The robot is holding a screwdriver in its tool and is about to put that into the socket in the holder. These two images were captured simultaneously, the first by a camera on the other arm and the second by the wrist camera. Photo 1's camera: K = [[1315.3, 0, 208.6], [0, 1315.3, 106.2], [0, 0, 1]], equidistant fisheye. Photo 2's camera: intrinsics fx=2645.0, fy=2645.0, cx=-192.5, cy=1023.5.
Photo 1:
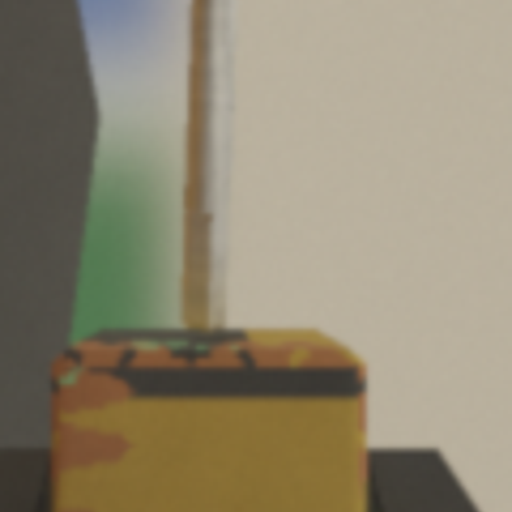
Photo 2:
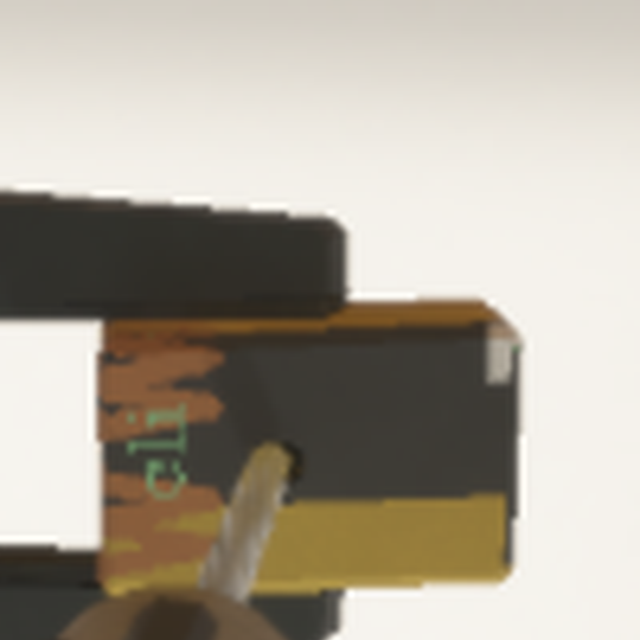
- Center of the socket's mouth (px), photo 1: [207, 338]
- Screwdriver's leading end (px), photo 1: [202, 326]
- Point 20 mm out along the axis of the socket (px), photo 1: [207, 108]
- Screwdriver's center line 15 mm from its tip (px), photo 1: [208, 151]
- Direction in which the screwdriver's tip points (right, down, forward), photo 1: [-0.04, 1.00, 0.00]
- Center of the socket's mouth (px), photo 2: [283, 464]
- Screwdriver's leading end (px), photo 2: [270, 463]
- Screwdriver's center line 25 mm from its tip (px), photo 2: [247, 523]
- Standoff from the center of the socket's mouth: 1.1 mm
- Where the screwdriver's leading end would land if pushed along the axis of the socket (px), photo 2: [269, 461]
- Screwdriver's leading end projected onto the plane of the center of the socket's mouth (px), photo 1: [202, 339]

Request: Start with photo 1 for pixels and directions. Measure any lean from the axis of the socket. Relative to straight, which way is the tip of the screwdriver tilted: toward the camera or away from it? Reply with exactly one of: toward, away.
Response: away

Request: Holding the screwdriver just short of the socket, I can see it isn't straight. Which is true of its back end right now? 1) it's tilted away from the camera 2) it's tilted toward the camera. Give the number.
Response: 2

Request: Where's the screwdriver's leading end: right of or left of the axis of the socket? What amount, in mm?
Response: 0.4 mm left

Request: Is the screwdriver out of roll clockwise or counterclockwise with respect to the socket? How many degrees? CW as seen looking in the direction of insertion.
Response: Unclear from this view: somewhere between 28° clockwise and 7° counterclockwise. A closer look or another angle would help.

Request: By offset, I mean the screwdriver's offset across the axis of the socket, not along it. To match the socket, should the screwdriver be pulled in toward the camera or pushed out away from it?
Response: Pushed out

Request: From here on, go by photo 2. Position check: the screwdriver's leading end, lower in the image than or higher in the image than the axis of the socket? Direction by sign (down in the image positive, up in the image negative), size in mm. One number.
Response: -0.3
